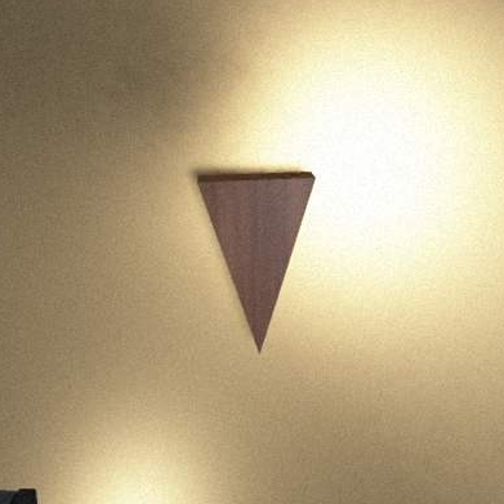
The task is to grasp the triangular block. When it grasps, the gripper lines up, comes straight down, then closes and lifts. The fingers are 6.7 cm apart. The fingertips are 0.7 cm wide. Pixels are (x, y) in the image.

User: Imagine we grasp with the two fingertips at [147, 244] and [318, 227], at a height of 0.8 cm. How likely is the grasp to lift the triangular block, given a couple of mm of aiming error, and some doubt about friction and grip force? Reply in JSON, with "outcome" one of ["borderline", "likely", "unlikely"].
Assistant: {"outcome": "likely"}
